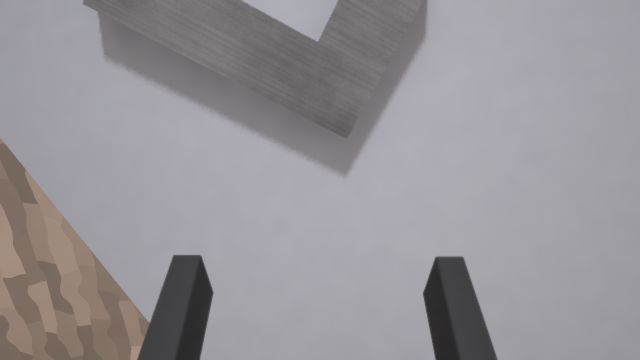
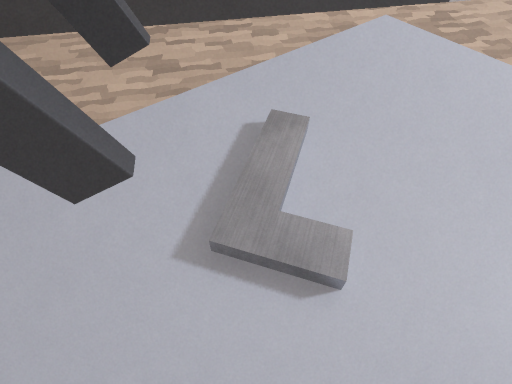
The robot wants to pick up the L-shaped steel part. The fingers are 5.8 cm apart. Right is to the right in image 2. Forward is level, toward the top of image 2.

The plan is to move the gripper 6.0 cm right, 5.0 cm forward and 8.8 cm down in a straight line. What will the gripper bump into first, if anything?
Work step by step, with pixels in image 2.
Path of the gripper's tip: (120, 102) to (282, 173)
Height above the table: 8.3 cm to -0.5 cm
After 9.2 cm, a finger hits the L-shaped steel part at (257, 212).
Answer: The L-shaped steel part
